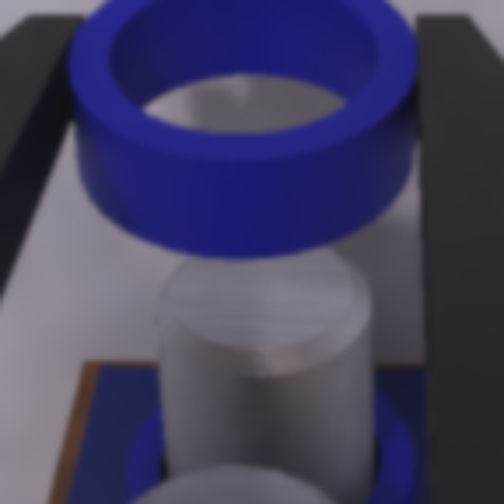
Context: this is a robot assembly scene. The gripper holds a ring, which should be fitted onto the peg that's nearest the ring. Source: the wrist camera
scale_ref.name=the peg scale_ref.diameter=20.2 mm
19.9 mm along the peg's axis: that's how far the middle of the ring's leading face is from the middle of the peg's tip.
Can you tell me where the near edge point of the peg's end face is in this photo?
[265, 348]
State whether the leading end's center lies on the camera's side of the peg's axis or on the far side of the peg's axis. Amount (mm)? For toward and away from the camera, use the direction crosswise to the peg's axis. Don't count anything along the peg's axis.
Camera's side, 6 mm
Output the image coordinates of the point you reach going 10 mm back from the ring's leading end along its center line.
[244, 53]
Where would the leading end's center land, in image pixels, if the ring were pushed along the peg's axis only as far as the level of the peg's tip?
[256, 332]
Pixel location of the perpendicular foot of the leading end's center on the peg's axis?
[252, 110]
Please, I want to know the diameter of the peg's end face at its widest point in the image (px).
181 px
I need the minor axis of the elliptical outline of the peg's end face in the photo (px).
115 px
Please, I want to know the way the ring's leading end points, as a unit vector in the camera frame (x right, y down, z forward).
[-0.02, 0.84, 0.54]
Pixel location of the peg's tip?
[262, 288]
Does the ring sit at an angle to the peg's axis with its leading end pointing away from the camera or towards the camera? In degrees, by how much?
Away, 3 degrees
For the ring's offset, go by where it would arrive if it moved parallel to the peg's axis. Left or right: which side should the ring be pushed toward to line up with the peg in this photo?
right
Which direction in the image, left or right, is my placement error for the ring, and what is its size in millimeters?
Left, 1 mm
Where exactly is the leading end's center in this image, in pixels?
[247, 150]
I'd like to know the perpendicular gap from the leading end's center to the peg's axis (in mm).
6 mm
